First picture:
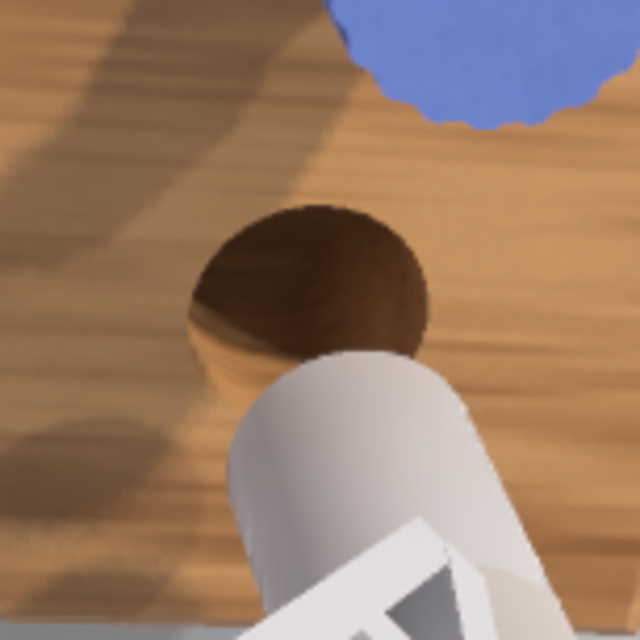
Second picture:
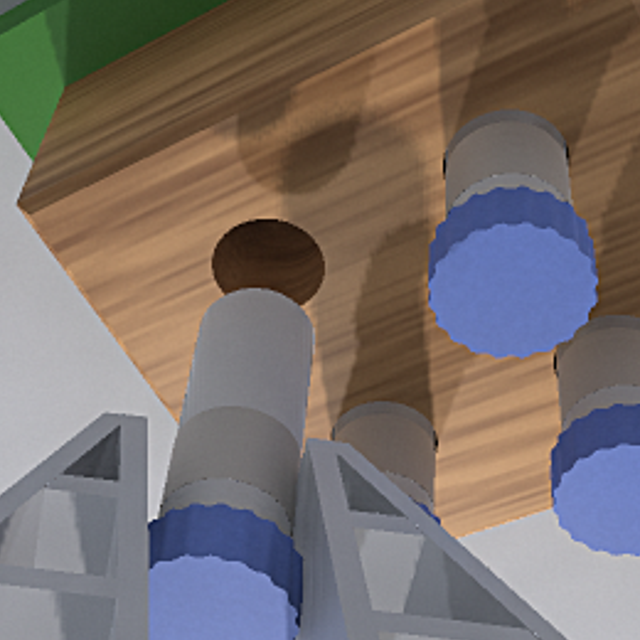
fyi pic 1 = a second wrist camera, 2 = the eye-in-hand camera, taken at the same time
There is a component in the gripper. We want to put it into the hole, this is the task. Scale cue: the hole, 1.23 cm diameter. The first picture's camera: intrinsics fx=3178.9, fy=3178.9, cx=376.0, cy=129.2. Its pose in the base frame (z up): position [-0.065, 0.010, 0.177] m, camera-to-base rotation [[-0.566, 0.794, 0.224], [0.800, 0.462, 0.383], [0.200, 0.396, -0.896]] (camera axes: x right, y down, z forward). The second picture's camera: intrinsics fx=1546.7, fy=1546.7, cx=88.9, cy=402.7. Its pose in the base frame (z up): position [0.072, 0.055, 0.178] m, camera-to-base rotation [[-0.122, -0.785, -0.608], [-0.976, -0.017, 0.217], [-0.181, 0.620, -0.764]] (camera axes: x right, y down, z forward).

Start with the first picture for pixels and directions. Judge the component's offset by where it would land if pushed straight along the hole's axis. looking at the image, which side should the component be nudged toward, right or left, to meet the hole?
right
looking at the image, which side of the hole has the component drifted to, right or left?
left
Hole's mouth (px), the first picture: [309, 316]
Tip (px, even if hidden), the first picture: [347, 452]
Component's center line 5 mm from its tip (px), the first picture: [368, 507]
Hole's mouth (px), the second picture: [268, 267]
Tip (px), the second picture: [257, 331]
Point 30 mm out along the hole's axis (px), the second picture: [238, 443]
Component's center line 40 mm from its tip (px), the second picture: [210, 615]
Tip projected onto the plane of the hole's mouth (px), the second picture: [269, 261]
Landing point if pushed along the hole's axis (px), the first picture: [297, 326]
